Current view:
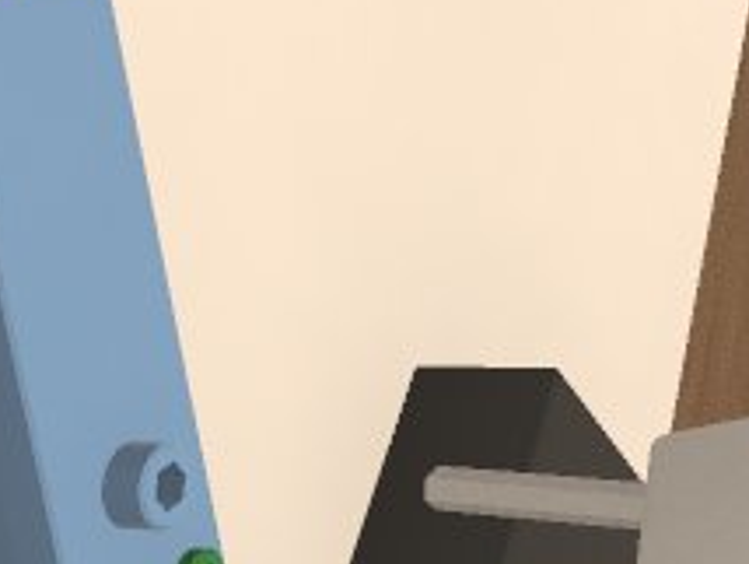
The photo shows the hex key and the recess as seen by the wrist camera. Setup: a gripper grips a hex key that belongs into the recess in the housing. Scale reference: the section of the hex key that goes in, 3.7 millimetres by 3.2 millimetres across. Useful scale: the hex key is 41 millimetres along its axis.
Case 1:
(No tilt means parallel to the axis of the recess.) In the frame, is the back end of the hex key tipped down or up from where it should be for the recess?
down
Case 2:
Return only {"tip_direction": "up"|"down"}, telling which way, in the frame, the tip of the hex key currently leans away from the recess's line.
{"tip_direction": "up"}
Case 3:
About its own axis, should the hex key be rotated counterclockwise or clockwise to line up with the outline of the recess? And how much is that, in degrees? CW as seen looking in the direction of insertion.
Unclear from this view: probably between 14 degrees clockwise and 18 degrees counterclockwise. A closer look or another angle would help.
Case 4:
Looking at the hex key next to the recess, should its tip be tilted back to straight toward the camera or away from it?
Its tip should be tilted back toward the camera.
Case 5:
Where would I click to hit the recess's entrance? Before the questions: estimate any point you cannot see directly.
[170, 486]
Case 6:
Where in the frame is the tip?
[435, 487]
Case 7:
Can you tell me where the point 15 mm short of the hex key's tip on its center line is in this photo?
[579, 500]
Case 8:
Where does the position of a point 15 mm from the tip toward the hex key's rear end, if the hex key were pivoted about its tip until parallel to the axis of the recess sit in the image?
[594, 493]
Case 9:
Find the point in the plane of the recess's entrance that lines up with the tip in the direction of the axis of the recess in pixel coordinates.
[169, 477]
